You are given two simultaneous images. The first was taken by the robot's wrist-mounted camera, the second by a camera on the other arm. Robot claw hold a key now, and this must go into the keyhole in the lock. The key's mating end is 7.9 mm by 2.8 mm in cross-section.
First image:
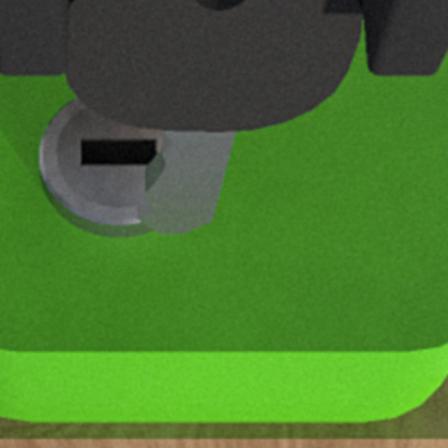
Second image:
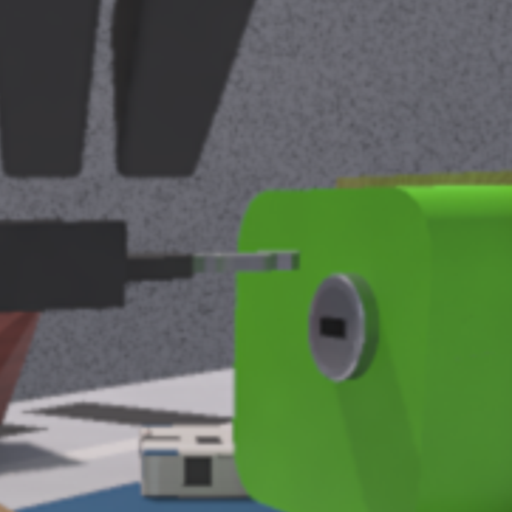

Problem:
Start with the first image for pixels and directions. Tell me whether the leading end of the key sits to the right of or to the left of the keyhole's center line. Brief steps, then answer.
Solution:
Tip at [171, 222], keyhole at [118, 152]
Gap along the axis ≈ 4.2 mm
Pushed straight in, it lands at [169, 240]
Its miss has a component of 55.3 px to the right
Scale that way ≈ 9.06 px/mm
Offset = 55.3 / 9.06 = 6.1 mm
Final answer: right

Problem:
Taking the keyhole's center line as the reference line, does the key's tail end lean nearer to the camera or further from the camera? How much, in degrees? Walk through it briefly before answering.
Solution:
If it were straight, the key would be seen about 29° from end-on
It's seen about 29° from end-on
Its tail end leans 29 - 29 = 0°
Final answer: 0 degrees

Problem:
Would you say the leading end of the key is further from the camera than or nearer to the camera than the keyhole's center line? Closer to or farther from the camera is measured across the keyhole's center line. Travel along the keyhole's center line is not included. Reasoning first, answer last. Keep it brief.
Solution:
The first image: tip at [171, 222], keyhole at [118, 152]
The second image: tip at [297, 260], keyhole at [333, 327]
Let g be the gap along the axis, d the offset away from the first image's camera, and s the offset to the right in the first image
s ≈ 6.1 mm
In the first image it looks -7.2 mm out along the axis: 0.52 g + 0.85 d - 0.03 s = -7.2
In the second image it looks 5.8 mm out along the axis: 0.86 g + 0.08 d + 0.5 s = 5.8
Solving: g = 4.2 mm, d = -10.8 mm
Final answer: nearer

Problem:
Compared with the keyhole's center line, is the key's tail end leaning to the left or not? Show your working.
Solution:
Tip at [171, 222]
30 mm back along its center line: [205, 48]
If it were straight, that would be at [187, 50]
The difference has a component of 17.7 px to the right
At about 11.91 px/mm, that's 17.7 / 11.91 = 1.5 mm
Its tail end leans asin(1.5 / 30) = 3° that way, so its tip points to the left
Final answer: no
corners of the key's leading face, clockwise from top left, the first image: [159, 210], [182, 211], [182, 234], [160, 233]
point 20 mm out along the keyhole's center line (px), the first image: [120, 43]
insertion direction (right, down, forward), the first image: [0.00, 0.34, 0.94]
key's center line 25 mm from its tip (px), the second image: [157, 265]
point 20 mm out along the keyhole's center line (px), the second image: [224, 332]
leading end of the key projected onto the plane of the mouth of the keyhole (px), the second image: [319, 259]

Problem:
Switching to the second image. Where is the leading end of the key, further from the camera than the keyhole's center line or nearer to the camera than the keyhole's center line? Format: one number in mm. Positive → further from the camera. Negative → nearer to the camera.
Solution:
4.7
